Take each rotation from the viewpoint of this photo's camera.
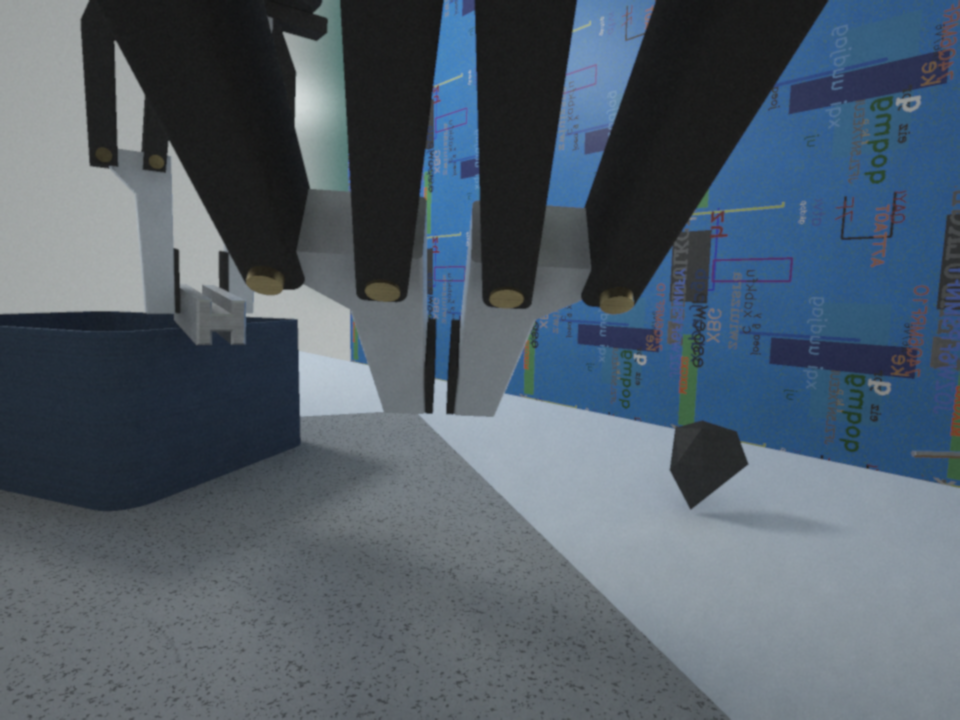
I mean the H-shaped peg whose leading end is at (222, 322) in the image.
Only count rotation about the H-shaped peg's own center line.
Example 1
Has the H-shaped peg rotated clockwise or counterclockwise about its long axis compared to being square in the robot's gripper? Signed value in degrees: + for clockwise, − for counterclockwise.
+1

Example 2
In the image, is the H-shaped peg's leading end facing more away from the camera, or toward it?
toward
